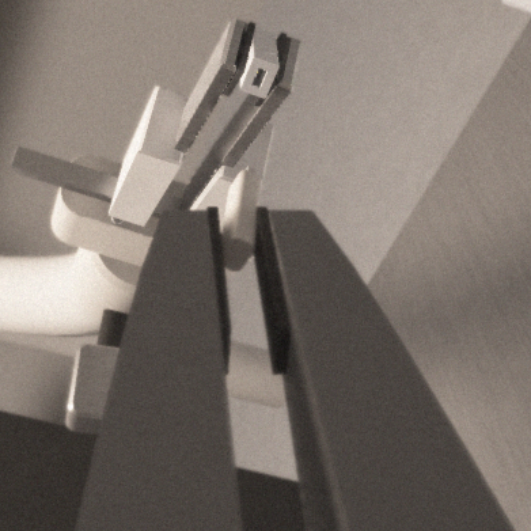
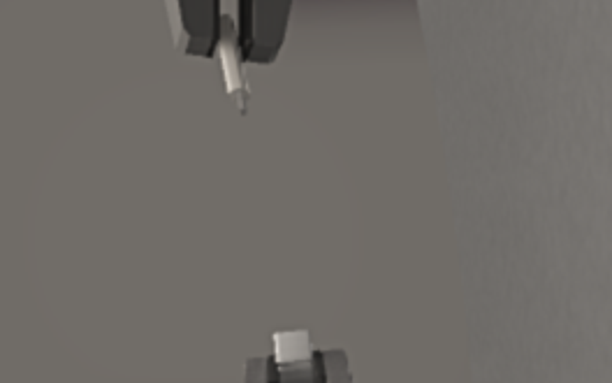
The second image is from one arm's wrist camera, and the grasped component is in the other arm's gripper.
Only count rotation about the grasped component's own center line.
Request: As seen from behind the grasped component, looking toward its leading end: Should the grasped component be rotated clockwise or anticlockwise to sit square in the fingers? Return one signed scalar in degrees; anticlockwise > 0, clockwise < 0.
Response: 26

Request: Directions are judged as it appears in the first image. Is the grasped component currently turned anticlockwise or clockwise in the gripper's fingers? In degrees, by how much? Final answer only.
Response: clockwise, 26°

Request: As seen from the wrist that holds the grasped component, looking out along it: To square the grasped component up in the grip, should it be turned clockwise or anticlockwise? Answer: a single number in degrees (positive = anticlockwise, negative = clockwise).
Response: 26

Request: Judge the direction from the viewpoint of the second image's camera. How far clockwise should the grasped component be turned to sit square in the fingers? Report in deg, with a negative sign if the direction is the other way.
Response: 26
